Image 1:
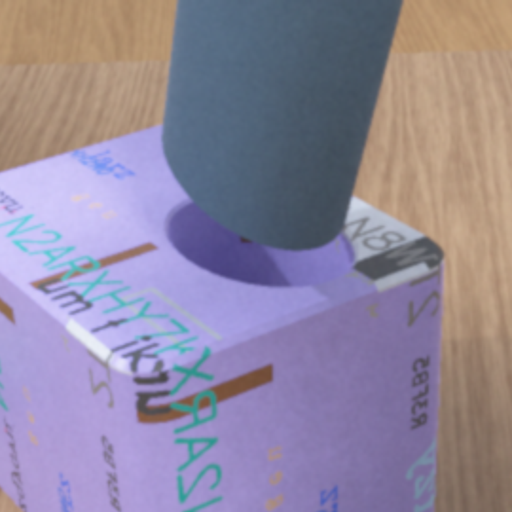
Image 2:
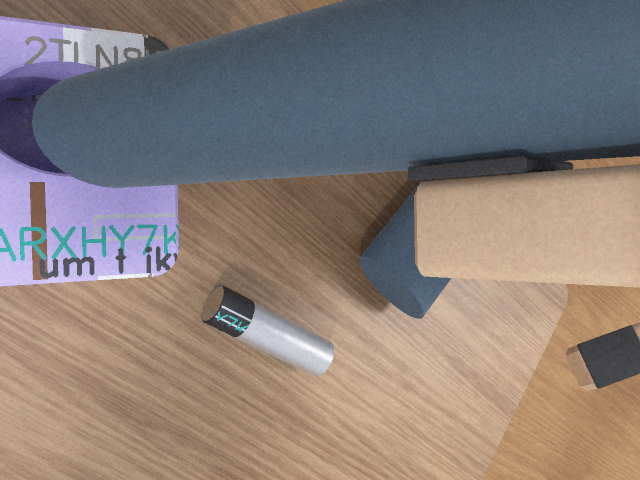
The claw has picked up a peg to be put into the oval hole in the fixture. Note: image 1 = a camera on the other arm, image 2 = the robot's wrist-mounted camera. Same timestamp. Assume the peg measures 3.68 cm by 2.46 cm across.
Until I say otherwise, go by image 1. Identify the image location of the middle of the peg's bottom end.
[253, 170]

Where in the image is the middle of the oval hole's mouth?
[259, 235]

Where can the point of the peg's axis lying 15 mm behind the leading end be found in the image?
[268, 88]

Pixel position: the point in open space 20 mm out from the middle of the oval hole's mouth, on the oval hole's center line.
[253, 116]

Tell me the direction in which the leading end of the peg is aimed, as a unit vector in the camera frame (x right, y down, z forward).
[-0.13, 0.58, 0.81]

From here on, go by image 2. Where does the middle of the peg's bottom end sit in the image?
[114, 131]

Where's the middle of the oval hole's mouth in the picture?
[72, 118]

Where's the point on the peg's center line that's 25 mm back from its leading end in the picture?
[186, 120]

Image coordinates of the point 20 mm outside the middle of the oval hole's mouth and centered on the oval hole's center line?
[90, 105]

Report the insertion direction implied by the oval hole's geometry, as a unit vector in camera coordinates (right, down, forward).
[-0.51, -0.04, 0.86]

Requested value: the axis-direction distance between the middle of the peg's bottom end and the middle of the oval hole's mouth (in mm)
14.5

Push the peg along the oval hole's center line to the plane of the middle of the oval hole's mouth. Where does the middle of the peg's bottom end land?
[100, 138]

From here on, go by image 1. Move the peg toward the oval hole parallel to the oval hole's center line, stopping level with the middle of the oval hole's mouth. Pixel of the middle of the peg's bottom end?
[257, 257]

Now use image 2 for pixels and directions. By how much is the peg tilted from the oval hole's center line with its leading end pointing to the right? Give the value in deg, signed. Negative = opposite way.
-19.4

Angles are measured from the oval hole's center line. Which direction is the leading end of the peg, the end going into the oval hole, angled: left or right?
left

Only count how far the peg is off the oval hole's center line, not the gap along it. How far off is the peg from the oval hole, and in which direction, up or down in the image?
4.4 mm down

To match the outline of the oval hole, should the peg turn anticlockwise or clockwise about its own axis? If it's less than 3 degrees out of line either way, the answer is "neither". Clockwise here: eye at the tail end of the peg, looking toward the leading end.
neither

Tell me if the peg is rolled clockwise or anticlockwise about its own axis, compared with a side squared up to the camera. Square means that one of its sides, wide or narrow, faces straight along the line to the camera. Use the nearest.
Clockwise

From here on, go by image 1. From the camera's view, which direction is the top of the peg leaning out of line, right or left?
Right
